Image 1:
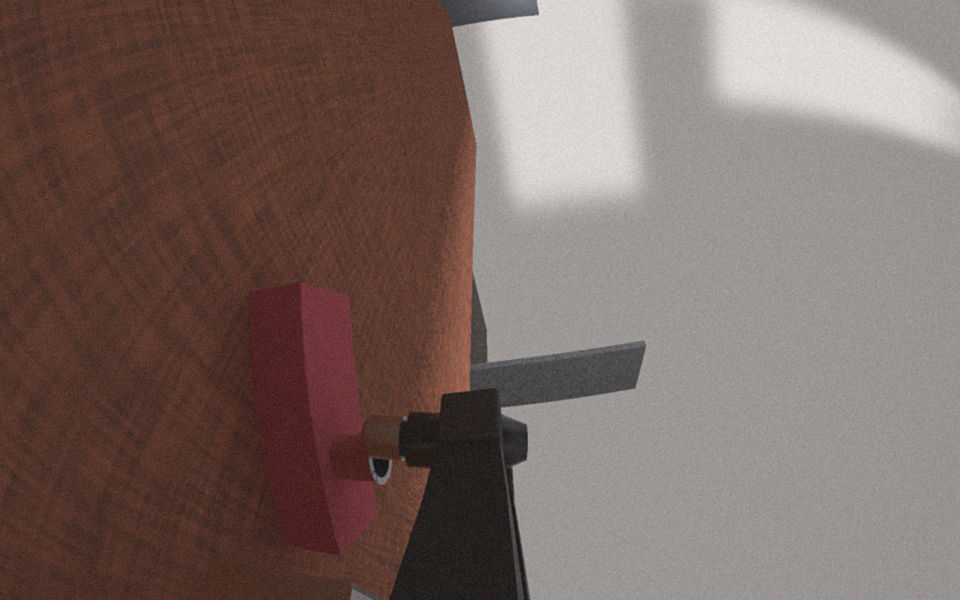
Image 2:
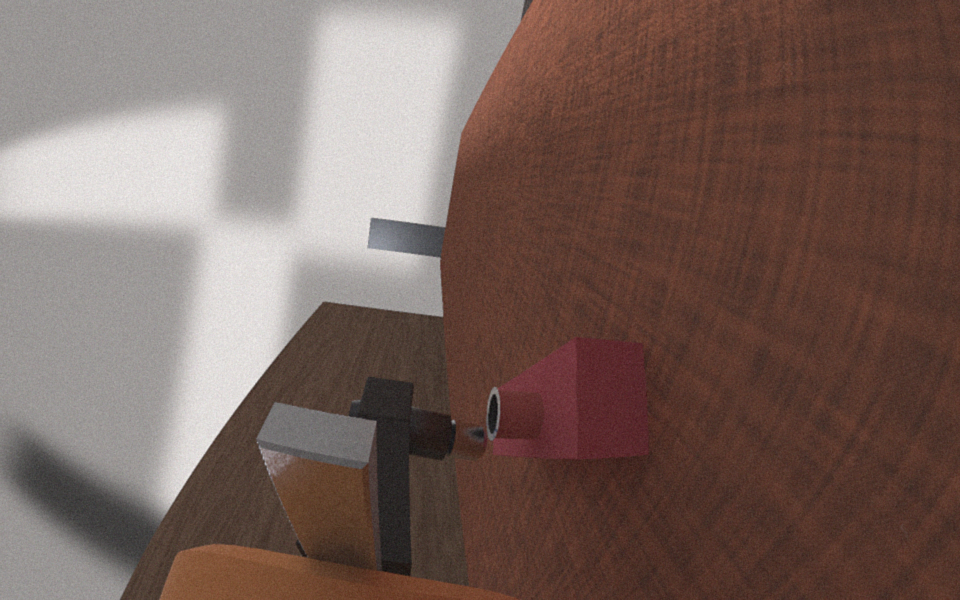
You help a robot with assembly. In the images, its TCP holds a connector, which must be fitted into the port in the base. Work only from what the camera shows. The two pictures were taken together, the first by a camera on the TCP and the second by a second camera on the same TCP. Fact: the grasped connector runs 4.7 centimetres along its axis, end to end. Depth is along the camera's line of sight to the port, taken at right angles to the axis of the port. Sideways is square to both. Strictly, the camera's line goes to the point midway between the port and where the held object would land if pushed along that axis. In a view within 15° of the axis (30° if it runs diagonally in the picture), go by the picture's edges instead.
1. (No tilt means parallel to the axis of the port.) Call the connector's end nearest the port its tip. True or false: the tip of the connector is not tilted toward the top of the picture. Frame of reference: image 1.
False

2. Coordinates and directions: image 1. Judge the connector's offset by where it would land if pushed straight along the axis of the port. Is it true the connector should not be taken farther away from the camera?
No

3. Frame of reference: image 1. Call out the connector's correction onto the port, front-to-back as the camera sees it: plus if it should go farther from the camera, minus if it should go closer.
+12.4 mm

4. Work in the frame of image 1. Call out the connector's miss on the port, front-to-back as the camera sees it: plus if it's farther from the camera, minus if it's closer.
-12.4 mm

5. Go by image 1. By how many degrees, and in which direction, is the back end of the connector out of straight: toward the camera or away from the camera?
7.4°, away from the camera

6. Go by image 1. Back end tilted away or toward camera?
away

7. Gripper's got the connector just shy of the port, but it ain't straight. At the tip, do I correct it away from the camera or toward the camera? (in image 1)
Away

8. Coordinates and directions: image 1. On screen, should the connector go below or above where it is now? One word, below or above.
below

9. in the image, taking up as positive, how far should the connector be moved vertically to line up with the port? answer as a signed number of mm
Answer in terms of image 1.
-7.1 mm
